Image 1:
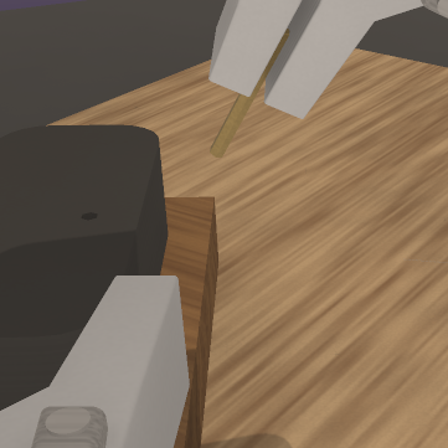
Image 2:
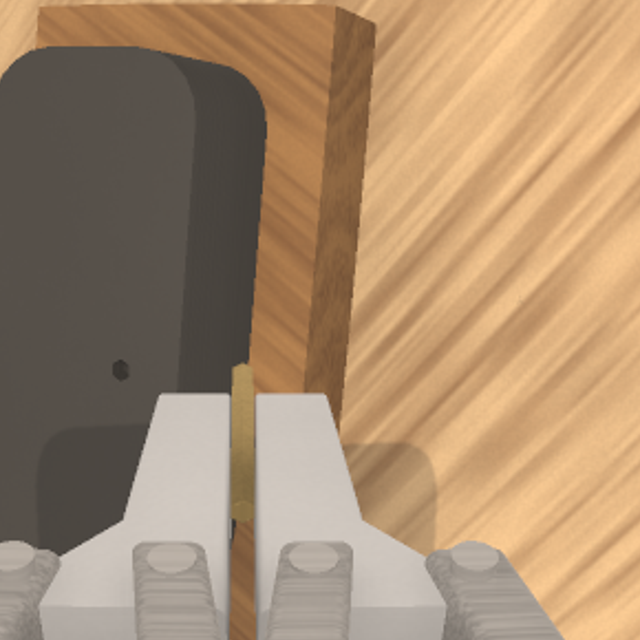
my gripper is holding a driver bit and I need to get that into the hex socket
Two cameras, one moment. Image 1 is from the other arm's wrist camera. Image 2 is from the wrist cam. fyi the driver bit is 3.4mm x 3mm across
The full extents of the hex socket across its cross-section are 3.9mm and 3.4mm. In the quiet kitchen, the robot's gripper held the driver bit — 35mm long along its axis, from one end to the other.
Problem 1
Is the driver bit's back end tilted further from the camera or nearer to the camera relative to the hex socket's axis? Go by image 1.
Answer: nearer
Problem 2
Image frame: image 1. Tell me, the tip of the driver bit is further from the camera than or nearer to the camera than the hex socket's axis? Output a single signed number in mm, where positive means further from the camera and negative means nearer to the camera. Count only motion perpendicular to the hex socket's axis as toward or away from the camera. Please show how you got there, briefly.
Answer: Image 1: tip at (216, 153), hex socket at (89, 216)
Image 2: tip at (242, 372), hex socket at (120, 370)
Let g be the gap along the axis, d the offset away from image 1's camera, and s the offset to the right in image 1
s ≈ 28.9 mm
In image 1 it looks 10.7 mm out along the axis: 0.9 g + 0.44 d - 0.03 s = 10.7
In image 2 it looks 5.3 mm across the axis (down is positive): -0.97 d + 0.24 s = 5.3
Solving: g = 12.0 mm, d = 1.7 mm
=> 1.7
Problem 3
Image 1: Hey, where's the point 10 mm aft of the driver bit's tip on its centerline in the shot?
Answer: (233, 120)
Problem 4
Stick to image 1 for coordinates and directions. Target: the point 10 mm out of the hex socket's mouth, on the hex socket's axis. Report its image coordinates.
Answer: (83, 174)
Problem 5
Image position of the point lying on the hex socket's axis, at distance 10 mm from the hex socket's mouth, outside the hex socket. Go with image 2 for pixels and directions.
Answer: (88, 379)
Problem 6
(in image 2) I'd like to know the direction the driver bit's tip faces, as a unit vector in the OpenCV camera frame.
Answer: [0.00, -0.50, 0.86]
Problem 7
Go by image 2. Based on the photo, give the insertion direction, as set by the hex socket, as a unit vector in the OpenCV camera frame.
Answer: [0.43, -0.19, 0.88]
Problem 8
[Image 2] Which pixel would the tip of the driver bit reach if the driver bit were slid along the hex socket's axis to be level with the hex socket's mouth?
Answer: (276, 360)
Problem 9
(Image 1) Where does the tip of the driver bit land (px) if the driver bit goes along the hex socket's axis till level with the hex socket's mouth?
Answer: (219, 202)
